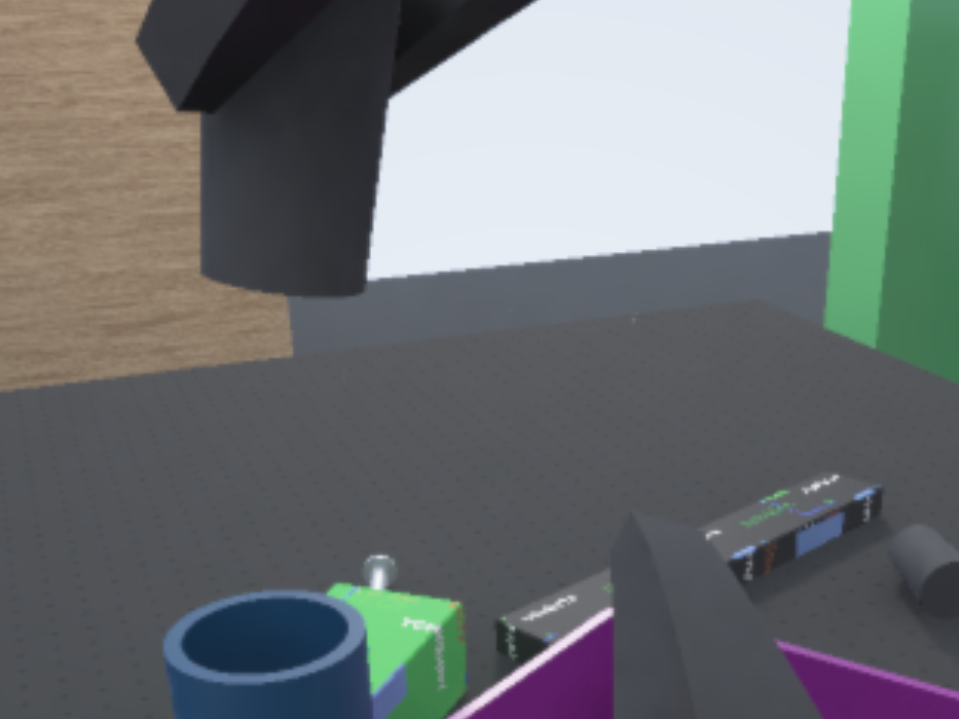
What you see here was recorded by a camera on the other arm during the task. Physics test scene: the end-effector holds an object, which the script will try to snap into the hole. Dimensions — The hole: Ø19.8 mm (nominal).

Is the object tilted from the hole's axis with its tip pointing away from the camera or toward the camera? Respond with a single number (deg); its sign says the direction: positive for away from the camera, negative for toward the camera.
-2

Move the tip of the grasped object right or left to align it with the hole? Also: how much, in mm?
left, 6.6 mm

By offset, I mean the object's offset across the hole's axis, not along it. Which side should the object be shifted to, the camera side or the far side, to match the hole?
The camera side, 3.4 mm.

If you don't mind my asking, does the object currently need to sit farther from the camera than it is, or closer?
closer

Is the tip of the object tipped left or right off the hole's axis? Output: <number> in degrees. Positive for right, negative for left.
-10

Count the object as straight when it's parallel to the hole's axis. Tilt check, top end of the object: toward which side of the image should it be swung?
Left

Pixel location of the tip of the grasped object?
[283, 279]

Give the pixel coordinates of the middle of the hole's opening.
[265, 633]

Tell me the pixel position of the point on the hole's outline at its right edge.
[348, 624]

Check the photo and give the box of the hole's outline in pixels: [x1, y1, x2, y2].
[181, 597, 348, 674]

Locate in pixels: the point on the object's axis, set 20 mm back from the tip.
[296, 82]

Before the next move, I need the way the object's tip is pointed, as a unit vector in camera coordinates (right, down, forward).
[-0.14, 0.91, 0.39]

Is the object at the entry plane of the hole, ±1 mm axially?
no

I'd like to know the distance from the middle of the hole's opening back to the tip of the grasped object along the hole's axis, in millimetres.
40.9 mm

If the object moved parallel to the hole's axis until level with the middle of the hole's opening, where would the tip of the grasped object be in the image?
[318, 615]

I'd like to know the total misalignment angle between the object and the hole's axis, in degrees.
10°
